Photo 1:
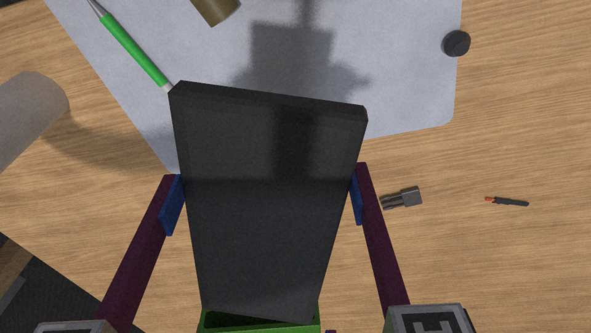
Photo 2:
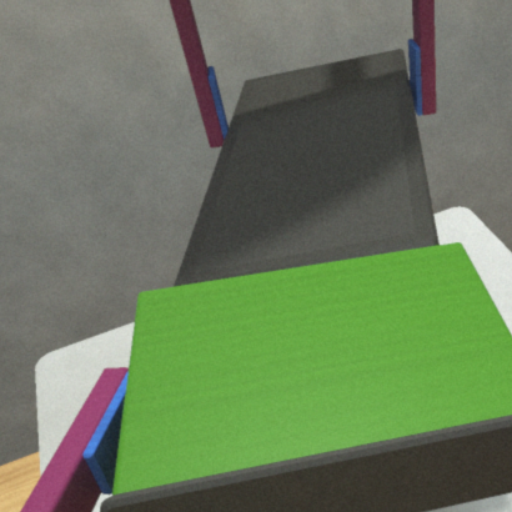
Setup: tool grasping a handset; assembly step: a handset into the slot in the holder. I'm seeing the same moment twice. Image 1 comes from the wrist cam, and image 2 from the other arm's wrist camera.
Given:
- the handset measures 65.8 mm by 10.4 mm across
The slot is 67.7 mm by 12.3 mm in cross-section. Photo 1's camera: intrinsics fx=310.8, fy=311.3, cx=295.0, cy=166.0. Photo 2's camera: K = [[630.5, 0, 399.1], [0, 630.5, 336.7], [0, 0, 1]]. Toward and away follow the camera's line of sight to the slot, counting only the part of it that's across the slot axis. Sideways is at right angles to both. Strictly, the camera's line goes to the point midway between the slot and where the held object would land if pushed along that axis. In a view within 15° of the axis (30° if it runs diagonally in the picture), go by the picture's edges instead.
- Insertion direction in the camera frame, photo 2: [0.22, 0.65, -0.73]
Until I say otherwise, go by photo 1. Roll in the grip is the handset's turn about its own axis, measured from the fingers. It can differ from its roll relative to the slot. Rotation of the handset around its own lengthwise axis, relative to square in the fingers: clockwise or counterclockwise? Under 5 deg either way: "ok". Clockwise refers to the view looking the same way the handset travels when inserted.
Clockwise
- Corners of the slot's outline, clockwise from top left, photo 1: (206, 308), (313, 300), (314, 320), (202, 329)
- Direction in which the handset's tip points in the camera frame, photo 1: [-0.10, 0.78, 0.61]
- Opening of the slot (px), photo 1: (259, 314)
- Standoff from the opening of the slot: 5.8 mm
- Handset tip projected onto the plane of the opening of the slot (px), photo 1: (259, 314)
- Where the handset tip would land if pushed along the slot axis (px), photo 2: (310, 297)
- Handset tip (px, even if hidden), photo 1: (257, 309)
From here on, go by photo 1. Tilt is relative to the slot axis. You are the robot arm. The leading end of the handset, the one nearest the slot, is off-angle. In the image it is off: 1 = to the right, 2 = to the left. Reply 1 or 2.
2
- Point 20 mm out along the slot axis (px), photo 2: (301, 250)
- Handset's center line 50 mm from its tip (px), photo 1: (260, 260)
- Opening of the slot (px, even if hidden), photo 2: (310, 297)
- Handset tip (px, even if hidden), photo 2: (307, 282)
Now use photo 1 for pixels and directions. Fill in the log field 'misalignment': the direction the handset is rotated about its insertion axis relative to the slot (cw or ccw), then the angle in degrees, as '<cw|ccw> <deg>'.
cw 8
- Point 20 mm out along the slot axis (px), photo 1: (254, 297)
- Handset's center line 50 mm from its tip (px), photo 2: (316, 182)
